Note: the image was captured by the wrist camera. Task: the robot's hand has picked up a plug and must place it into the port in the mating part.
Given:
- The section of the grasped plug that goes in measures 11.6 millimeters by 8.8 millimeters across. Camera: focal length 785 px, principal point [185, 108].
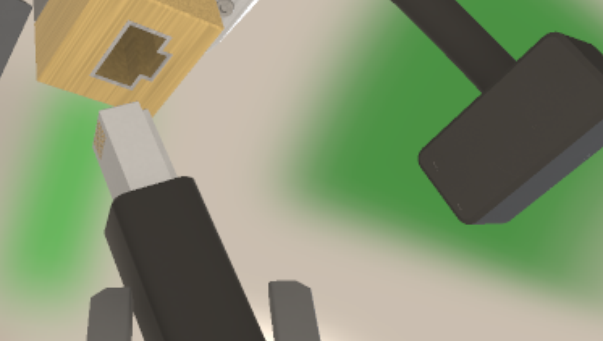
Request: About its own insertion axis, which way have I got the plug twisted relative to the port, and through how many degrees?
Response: Counterclockwise, through 26 degrees.
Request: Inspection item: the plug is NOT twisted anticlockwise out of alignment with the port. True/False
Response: False
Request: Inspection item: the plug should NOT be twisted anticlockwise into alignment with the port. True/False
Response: True
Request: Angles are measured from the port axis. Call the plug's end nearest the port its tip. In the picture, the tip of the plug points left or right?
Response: left
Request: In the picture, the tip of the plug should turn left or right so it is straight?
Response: right
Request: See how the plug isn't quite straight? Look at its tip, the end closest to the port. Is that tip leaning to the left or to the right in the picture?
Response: Left
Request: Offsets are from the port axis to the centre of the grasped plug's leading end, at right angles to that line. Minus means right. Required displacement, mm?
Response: -4 mm
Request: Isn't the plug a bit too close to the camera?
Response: No
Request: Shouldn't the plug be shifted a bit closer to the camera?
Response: Yes
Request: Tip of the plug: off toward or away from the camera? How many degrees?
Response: Toward, 16°
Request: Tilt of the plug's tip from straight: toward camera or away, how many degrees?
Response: Toward, 16°
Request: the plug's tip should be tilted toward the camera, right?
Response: no
